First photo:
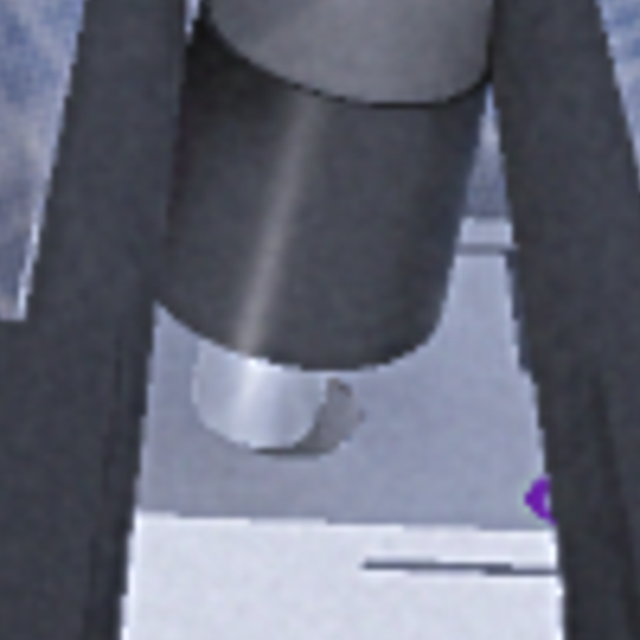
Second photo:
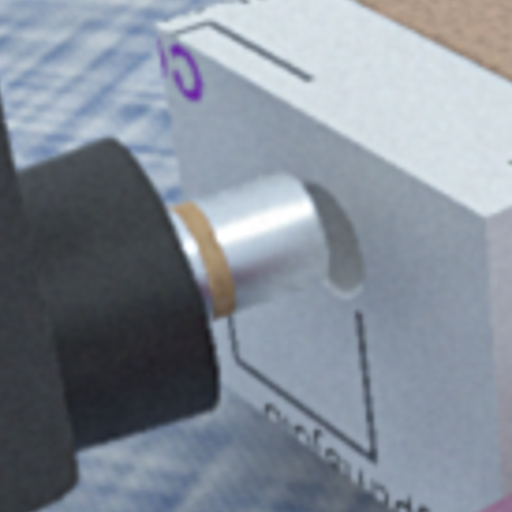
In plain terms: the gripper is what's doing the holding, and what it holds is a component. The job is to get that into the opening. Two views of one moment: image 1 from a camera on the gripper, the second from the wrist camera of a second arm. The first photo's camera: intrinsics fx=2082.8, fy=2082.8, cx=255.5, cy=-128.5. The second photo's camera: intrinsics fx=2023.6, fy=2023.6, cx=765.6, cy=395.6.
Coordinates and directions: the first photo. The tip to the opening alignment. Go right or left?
Right
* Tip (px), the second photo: (304, 226)
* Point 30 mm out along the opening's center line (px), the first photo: (302, 195)
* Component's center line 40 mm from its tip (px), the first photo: (329, 99)
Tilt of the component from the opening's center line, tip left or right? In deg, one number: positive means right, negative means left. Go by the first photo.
-10
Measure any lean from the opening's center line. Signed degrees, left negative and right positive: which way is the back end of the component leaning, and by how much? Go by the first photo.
+10°
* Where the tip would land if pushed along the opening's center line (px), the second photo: (342, 211)
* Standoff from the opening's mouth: 5.7 mm
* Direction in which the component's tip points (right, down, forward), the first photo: [-0.20, 0.89, 0.40]
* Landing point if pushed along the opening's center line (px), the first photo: (251, 445)
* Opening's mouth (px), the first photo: (291, 410)
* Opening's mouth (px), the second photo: (326, 240)
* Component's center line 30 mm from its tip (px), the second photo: (65, 307)
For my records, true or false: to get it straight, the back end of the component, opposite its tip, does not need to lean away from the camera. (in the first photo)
True
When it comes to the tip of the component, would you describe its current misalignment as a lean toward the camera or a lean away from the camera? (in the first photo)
Toward
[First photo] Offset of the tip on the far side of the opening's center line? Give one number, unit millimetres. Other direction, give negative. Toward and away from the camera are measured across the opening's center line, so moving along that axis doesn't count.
-6.1
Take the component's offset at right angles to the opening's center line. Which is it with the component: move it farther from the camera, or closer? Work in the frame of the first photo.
Move it farther from the camera, 6.1 mm.
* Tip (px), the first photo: (253, 406)
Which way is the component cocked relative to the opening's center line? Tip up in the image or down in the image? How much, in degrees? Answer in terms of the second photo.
Down, 3°
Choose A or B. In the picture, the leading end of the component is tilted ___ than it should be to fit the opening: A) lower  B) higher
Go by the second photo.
A
